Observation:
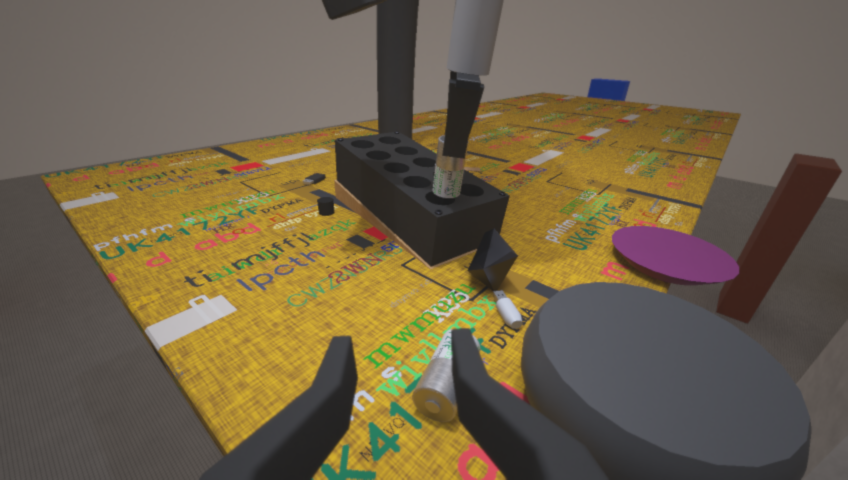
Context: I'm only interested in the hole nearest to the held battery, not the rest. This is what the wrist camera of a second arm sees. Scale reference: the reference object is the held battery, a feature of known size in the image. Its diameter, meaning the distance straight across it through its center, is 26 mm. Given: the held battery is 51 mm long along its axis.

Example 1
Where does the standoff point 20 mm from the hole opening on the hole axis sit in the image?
(442, 178)
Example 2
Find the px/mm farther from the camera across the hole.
0.5
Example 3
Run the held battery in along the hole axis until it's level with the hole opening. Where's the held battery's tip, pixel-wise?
(445, 198)
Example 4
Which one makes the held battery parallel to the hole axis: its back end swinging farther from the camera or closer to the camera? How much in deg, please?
0°
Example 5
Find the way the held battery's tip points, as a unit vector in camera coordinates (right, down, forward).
[-0.10, 0.82, 0.57]
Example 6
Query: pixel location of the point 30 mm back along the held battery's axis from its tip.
(450, 161)
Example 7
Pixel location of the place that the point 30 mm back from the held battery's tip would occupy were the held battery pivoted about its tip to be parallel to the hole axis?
(450, 161)
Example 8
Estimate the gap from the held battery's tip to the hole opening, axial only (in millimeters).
7.1 mm
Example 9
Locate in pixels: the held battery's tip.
(446, 191)
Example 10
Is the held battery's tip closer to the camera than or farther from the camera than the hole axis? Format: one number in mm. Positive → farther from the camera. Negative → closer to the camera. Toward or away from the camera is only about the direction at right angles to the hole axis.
0.0
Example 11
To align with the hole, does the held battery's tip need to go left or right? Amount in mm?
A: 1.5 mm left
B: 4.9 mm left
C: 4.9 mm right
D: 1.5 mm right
B
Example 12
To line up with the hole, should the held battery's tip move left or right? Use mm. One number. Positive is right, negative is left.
-4.9
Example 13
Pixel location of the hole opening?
(440, 197)
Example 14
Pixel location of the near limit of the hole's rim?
(439, 205)
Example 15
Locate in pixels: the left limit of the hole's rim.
(425, 195)
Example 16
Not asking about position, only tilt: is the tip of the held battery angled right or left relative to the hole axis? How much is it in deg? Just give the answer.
0°
